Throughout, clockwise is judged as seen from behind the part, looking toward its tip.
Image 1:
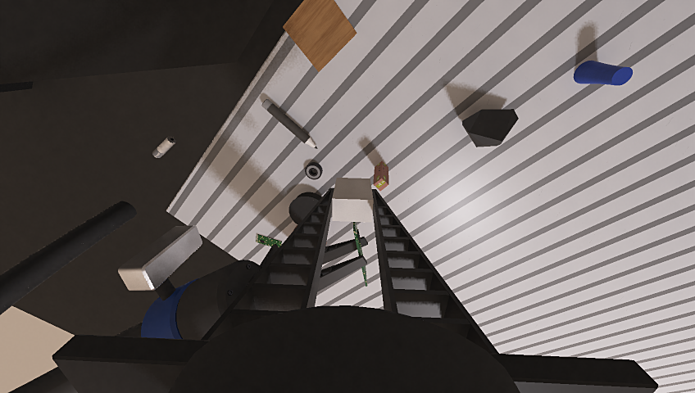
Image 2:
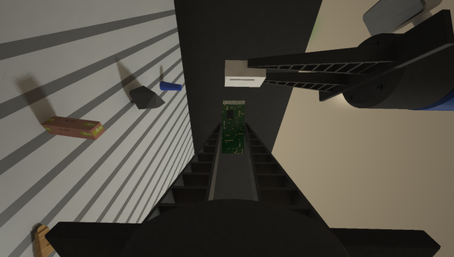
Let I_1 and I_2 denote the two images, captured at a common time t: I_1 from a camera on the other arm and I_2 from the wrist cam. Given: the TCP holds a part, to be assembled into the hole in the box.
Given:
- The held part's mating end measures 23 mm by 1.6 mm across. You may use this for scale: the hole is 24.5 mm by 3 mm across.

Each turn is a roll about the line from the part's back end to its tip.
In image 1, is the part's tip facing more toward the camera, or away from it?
Toward
